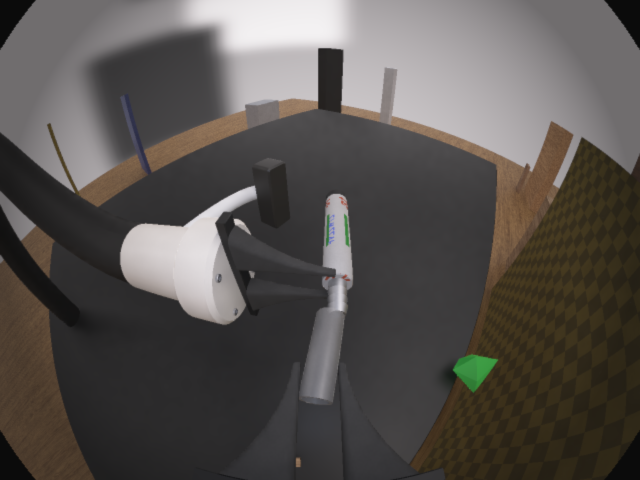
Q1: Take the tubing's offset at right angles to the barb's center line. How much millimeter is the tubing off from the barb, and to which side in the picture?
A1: 3.7 mm to the left
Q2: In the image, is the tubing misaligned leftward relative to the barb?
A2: Yes
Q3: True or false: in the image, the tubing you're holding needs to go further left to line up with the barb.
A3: False
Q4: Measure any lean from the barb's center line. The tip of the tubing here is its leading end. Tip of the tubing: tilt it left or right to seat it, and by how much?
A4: Left by 6.6°
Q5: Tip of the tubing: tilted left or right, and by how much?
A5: Right by 6.6°
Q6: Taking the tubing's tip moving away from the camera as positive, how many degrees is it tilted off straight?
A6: 3.7°
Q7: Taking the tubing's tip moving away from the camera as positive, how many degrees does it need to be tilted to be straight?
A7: -3.7°
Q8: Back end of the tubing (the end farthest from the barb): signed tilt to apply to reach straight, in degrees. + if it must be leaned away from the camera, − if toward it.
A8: 3.7°
